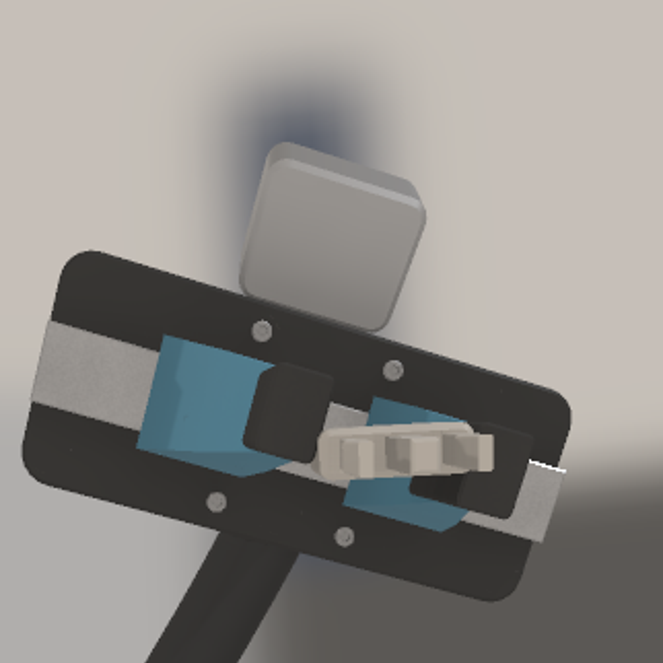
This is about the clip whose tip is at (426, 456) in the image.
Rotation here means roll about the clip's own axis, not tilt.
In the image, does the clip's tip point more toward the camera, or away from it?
toward
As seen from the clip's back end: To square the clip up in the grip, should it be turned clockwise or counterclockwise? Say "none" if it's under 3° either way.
counterclockwise
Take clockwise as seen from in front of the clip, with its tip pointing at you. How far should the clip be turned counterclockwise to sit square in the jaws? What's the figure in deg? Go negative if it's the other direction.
-18
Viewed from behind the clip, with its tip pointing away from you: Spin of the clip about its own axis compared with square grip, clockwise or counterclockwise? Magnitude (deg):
clockwise, 18°
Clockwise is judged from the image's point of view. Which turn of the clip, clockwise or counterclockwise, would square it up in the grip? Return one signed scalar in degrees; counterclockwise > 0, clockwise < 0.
-18
